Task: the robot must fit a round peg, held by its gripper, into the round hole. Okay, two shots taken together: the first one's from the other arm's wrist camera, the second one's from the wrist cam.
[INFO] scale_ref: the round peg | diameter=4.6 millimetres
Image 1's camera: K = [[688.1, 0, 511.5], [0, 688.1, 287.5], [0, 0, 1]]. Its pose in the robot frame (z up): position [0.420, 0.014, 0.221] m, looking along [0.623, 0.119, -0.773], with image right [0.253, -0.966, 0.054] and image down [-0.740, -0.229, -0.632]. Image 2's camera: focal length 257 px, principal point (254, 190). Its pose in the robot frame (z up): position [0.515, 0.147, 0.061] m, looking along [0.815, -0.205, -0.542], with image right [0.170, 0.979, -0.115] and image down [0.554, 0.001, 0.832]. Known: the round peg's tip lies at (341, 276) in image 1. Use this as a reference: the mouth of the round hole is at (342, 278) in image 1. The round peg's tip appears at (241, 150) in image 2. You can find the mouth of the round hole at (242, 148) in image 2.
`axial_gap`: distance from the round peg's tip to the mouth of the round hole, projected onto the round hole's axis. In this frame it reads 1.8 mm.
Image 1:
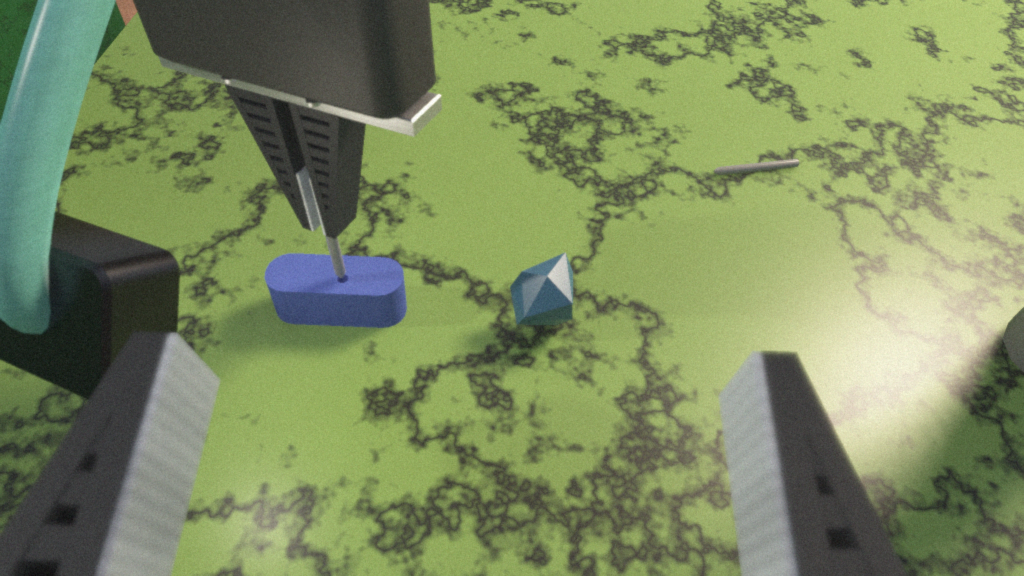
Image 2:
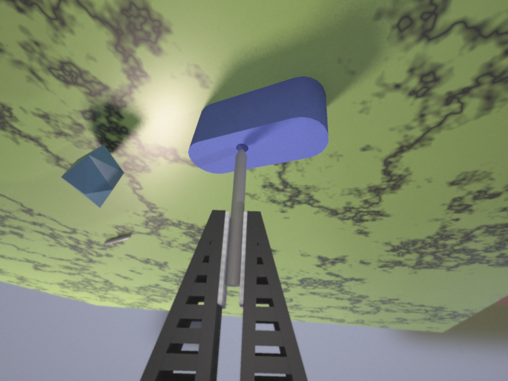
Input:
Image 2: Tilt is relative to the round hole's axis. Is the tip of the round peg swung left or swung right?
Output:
It's swung left.
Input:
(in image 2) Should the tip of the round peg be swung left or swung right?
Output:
It should be swung right.
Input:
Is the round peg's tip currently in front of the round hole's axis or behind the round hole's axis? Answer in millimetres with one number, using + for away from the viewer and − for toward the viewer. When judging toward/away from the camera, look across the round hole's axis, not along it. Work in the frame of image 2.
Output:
-0.5
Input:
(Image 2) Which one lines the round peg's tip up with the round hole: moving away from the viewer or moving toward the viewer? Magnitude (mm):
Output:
0.5 mm away
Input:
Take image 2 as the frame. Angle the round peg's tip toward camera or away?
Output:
away
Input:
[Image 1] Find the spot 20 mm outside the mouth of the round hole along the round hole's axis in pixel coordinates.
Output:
(335, 246)
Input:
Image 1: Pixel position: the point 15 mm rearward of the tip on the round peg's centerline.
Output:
(334, 250)
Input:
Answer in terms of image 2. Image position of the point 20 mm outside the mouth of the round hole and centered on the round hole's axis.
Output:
(234, 189)
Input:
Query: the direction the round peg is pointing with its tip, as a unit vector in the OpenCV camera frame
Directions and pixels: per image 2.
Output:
[0.03, -0.87, 0.50]
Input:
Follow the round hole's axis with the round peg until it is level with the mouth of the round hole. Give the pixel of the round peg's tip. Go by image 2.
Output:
(242, 147)
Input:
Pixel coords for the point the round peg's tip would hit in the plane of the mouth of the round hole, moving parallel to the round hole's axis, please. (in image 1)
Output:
(341, 279)
